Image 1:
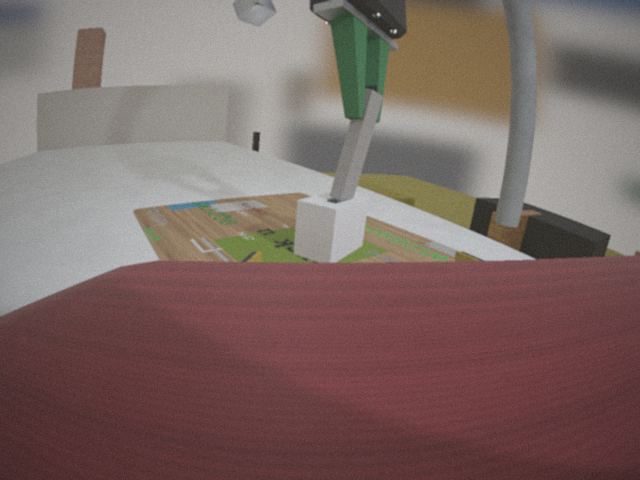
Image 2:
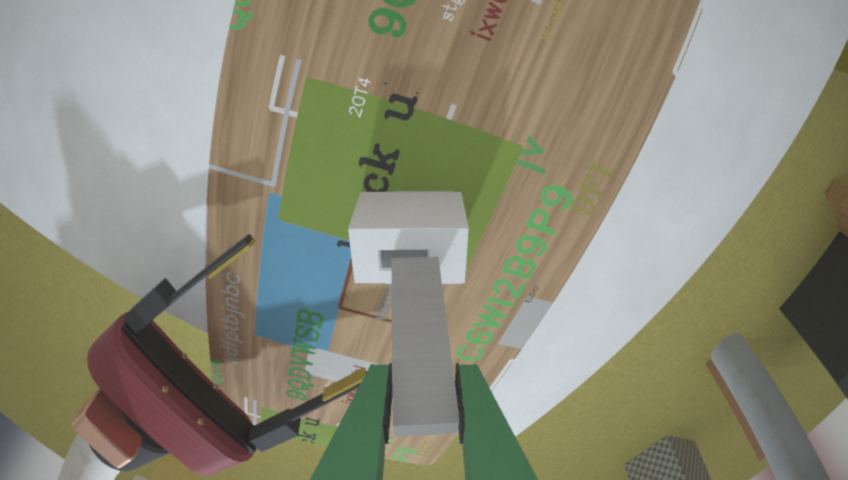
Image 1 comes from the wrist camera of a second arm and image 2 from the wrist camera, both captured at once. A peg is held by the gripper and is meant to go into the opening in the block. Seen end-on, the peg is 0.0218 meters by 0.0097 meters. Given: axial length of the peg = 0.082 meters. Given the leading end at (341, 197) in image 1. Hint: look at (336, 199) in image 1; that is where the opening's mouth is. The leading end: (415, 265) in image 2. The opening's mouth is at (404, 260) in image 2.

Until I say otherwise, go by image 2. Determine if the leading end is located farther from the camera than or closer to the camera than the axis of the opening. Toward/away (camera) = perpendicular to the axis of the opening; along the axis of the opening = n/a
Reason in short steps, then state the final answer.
Image 2: leading end at (415, 265), opening at (404, 260)
Image 1: leading end at (341, 197), opening at (336, 199)
Let g be the gap along the axis, d the offset away from image 2's camera, and s the offset to the right in image 2
s ≈ 5.3 mm
In image 2 it looks 1.8 mm out along the axis: 0.56 g + 0.83 d - 0.02 s = 1.8
In image 1 it looks 2.3 mm out along the axis: 0.98 g - 0.11 d + 0.18 s = 2.3
Solving: g = 1.5 mm, d = 1.3 mm
=> farther
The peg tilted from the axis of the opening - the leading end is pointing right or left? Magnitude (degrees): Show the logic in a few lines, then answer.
Leading end at (415, 265)
50 mm back along its center line: (421, 354)
If it were straight, that would be at (412, 341)
The difference has a component of 9.4 px right
At about 2.66 px/mm, that's 9.4 / 2.66 = 3.5 mm
Its tail end leans asin(3.5 / 50) = 4° that way, so its leading end points left
=> 4° left
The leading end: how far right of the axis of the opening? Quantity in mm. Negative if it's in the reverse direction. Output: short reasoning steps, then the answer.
Leading end at (415, 265), opening at (404, 260)
Gap along the axis ≈ 1.5 mm
Pushed straight in, it lands at (415, 263)
Its miss has a component of 11.2 px right
Scale that way ≈ 2.11 px/mm
Offset = 11.2 / 2.11 = 5.3 mm
=> 5.3
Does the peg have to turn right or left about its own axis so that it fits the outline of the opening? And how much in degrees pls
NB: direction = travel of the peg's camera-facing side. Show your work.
Across its leading end, its midline runs from (392, 265) to (438, 264)
Matched to the opening, that would run from (392, 265) to (438, 264)
So it's rolled about 0°
=> 0°
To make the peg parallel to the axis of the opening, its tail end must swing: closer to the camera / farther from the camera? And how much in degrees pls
9° closer
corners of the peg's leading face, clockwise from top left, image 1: (329, 196), (342, 194), (353, 198), (340, 200)
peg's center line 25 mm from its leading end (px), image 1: (350, 165)
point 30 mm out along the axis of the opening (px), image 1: (340, 159)
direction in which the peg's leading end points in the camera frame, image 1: [-0.25, 0.90, 0.36]
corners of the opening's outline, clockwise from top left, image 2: (379, 251), (427, 251), (427, 269), (381, 269)
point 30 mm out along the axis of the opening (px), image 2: (401, 301)
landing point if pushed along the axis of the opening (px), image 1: (341, 199)
